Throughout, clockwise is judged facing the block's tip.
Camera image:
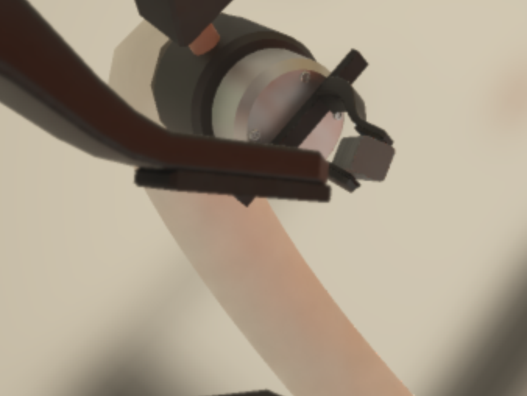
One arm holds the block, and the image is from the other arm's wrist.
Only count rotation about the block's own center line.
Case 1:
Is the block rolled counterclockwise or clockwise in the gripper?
counterclockwise
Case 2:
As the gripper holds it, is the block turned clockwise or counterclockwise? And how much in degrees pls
18° counterclockwise
